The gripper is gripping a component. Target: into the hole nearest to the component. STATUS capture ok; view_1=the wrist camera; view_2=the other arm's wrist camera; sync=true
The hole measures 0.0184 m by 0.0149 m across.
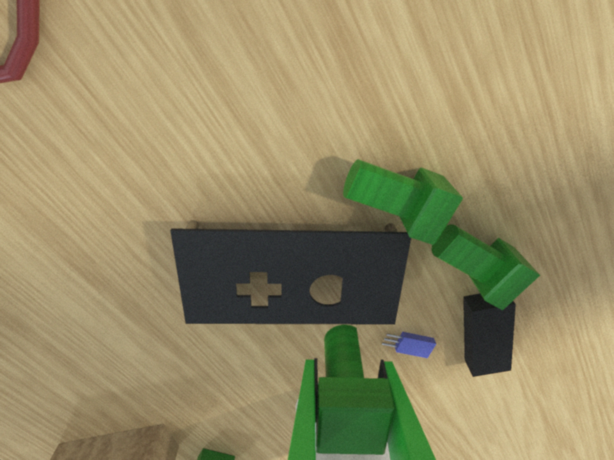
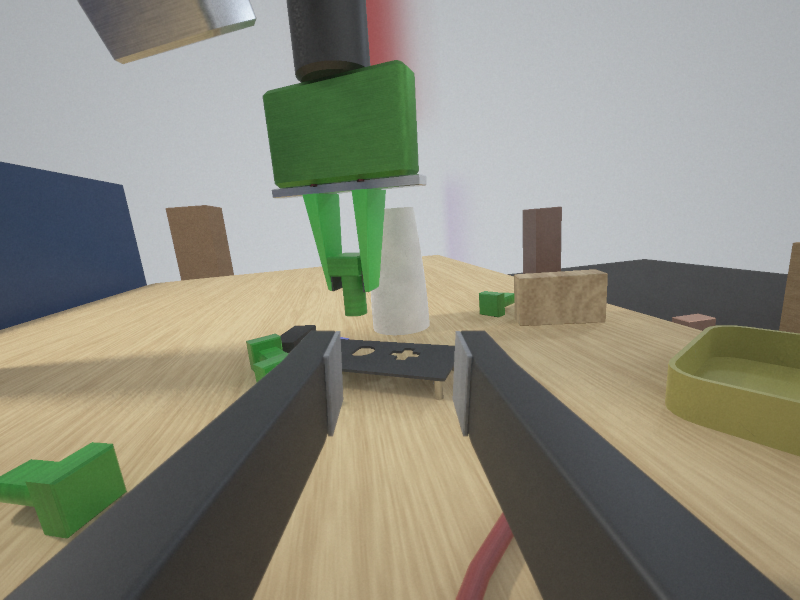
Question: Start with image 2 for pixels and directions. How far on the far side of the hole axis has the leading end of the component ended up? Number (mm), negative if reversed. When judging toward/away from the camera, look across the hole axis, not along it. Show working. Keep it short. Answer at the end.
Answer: Image 2: tip at [355, 313], hole at [361, 350]
Image 1: tip at [343, 339], hole at [329, 291]
Let g be the gap along the axis, d the offset away from image 2's camera, and s the offset to the right in image 2
s ≈ -1.3 mm
In image 2 it looks 26.3 mm out along the axis: 0.94 g + 0.34 d = 26.3
In image 1 it looks 20.1 mm out along the axis: 0.62 g + 0.73 d + 0.29 s = 20.1
Solving: g = 25.7 mm, d = 6.2 mm
So: 6.2
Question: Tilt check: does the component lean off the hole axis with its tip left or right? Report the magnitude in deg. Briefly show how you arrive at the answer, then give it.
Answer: Tip at [355, 313]
30 mm back along its center line: [351, 271]
If it were straight, that would be at [351, 270]
The difference has a component of 0.8 px right
At about 1.48 px/mm, that's 0.8 / 1.48 = 0.5 mm
Its tail end leans asin(0.5 / 30) = 1° that way, so its tip points left
So: Left, 1°
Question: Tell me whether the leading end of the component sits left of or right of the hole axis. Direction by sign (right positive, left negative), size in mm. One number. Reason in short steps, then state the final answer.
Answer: Tip at [355, 313], hole at [361, 350]
Gap along the axis ≈ 25.7 mm
Pushed straight in, it lands at [359, 347]
Its miss has a component of 1.9 px left
Scale that way ≈ 1.42 px/mm
Offset = 1.9 / 1.42 = 1.3 mm
So: -1.3
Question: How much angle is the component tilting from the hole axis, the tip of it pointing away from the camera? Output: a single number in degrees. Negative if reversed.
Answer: 2
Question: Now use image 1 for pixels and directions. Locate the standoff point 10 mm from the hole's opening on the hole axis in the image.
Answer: [331, 305]
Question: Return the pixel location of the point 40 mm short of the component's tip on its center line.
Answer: [353, 430]
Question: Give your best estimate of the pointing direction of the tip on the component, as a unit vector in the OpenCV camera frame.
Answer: [0.00, -0.47, 0.88]
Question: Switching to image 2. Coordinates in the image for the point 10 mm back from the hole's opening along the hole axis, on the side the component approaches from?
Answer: [360, 337]
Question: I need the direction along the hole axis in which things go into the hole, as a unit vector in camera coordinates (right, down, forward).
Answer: [0.08, 0.97, 0.22]
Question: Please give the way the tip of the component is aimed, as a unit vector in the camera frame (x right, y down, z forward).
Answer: [0.06, 0.97, 0.24]
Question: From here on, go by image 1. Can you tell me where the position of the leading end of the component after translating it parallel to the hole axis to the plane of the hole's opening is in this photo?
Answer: [338, 299]
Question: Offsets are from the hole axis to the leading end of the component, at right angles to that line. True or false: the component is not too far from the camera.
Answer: False
